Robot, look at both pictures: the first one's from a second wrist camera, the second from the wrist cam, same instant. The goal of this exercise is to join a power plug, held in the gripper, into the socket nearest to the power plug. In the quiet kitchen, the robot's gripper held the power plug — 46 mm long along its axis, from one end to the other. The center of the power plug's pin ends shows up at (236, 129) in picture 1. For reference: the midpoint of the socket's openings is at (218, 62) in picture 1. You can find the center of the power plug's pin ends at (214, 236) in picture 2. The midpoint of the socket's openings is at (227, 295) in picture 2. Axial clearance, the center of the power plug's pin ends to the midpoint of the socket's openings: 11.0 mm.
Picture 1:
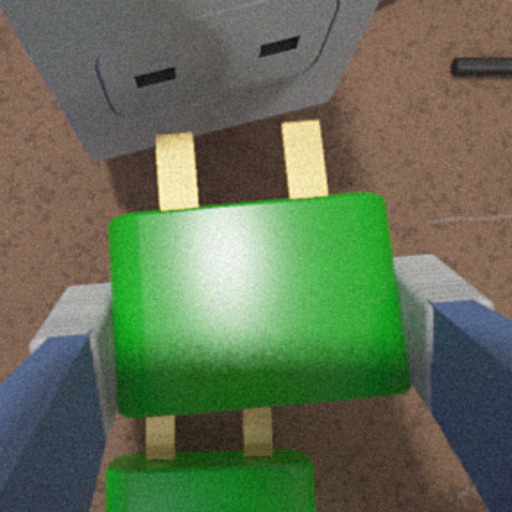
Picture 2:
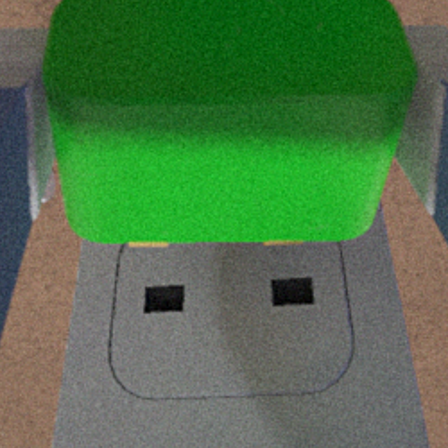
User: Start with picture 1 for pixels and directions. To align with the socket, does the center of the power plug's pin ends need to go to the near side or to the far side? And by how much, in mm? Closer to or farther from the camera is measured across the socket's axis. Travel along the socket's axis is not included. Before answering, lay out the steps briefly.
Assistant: Picture 1: leading end at (236, 129), socket at (218, 62)
Picture 2: leading end at (214, 236), socket at (227, 295)
Let g be the gap along the axis, d the offset away from picture 1's camera, and s the offset to the right in picture 1
s ≈ -0.3 mm
In picture 1 it looks 11.9 mm out along the axis: 0.9 g + 0.43 d = 11.9
In picture 2 it looks 9.2 mm out along the axis: 0.46 g + 0.88 d + 0.09 s = 9.2
Solving: g = 10.9 mm, d = 4.8 mm
Final answer: Near side, 4.8 mm
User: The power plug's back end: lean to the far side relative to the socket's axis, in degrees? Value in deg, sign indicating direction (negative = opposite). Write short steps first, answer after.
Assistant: If it were straight, the power plug would be seen about 71° from end-on
It's seen about 70° from end-on
Its back end leans 71 - 70 = 1° to the near side, so its leading end points to the far side
Final answer: -1
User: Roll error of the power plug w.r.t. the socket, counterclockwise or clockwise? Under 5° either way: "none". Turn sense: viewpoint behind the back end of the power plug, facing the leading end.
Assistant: none
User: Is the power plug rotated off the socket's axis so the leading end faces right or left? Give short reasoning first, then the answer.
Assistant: Leading end at (236, 129)
30 mm back along its center line: (253, 299)
If it were straight, that would be at (286, 293)
The difference has a component of 33.2 px left
At about 5.98 px/mm, that's 33.2 / 5.98 = 5.6 mm
Its back end leans asin(5.6 / 30) = 11° that way, so its leading end points right
Final answer: Right
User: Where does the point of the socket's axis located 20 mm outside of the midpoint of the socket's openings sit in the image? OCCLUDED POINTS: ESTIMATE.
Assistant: (250, 170)
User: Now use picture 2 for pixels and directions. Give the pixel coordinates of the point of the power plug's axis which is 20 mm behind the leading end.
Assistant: (219, 163)
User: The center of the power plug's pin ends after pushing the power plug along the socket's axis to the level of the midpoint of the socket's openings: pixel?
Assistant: (224, 269)
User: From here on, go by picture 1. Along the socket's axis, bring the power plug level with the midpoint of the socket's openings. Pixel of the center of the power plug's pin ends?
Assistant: (219, 73)
